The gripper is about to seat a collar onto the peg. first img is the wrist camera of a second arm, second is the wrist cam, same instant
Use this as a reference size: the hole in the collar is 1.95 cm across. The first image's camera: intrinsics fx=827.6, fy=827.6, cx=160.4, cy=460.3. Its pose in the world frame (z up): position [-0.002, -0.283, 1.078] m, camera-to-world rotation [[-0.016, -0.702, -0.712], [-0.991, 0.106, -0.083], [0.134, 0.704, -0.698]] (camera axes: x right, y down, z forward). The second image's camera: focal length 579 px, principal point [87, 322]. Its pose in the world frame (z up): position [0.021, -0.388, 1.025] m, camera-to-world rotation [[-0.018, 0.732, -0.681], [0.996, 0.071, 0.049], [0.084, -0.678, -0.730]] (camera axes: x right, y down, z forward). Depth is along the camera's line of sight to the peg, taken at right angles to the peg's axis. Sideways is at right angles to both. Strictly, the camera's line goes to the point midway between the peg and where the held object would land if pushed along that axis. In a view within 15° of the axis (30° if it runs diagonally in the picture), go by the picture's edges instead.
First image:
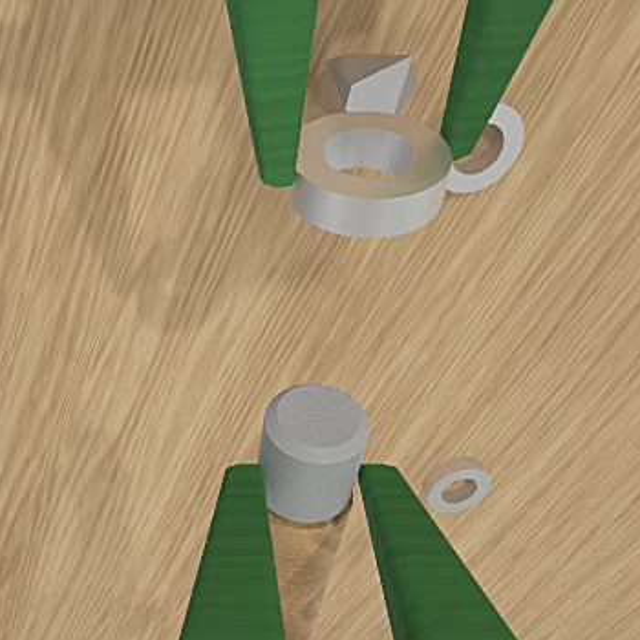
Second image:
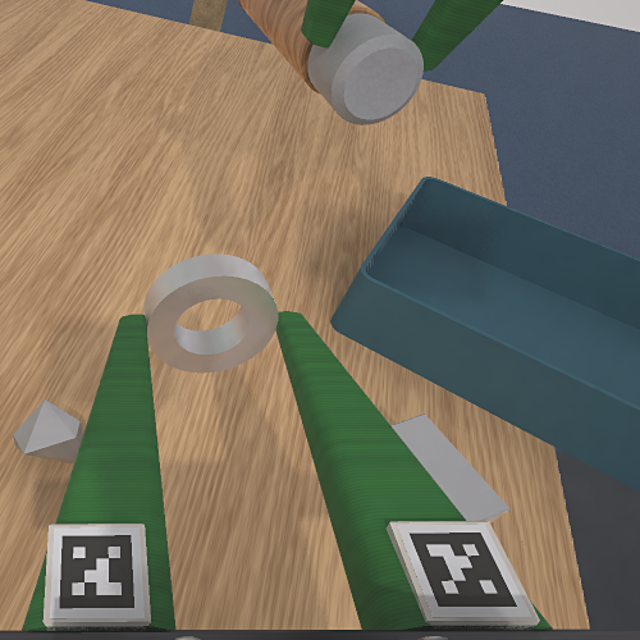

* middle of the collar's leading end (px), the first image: [362, 192]
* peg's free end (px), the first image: [318, 415]
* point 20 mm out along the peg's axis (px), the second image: [421, 121]
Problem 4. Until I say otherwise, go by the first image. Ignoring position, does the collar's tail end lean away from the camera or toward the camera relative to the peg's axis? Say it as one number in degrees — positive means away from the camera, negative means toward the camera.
0
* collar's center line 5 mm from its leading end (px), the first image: [366, 171]
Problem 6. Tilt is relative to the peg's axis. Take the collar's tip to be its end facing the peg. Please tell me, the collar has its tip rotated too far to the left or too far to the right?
Too far to the right.
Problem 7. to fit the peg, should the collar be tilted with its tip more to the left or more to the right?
left
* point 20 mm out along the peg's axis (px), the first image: [337, 331]
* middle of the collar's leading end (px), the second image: [205, 304]
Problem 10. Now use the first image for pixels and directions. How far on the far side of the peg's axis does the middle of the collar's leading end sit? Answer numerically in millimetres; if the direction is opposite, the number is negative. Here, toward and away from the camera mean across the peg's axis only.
64.3
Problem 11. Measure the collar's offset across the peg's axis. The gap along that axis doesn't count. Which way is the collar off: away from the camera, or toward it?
away
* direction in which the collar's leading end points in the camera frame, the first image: [0.04, 0.63, 0.78]
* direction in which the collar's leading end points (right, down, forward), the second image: [-0.03, -0.67, 0.75]
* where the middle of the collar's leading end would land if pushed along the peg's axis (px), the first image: [360, 203]
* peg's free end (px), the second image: [380, 85]
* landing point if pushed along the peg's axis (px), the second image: [204, 298]
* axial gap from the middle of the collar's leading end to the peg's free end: 2.8 mm
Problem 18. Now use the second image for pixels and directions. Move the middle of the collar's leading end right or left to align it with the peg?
right
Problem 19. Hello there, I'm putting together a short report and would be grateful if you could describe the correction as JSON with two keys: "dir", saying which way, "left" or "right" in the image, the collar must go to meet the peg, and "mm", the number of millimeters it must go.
{"dir": "right", "mm": 56.3}
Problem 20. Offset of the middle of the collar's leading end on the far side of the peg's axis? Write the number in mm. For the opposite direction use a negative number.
31.1
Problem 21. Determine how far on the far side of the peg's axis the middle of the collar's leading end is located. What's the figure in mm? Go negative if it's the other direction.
31.1
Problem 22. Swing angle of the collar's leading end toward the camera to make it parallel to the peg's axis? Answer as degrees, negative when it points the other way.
-2
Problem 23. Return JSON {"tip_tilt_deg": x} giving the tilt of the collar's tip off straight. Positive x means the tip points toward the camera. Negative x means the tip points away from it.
{"tip_tilt_deg": 2}
